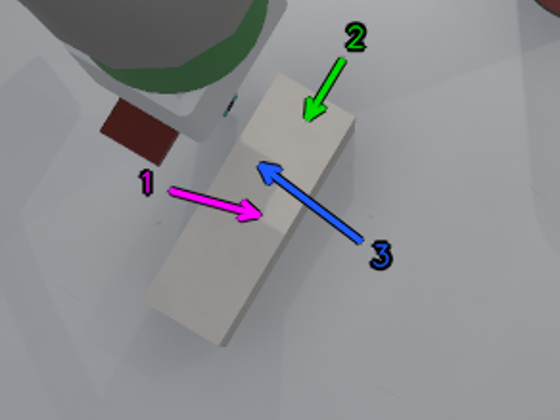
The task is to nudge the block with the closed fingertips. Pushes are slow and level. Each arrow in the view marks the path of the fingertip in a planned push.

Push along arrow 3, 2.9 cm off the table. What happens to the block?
It slides, and turns counterclockwise by about 25° (seen from above).

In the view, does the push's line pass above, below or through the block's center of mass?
Above it

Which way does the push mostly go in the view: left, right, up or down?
left

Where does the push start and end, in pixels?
From [359, 240] to [261, 166]
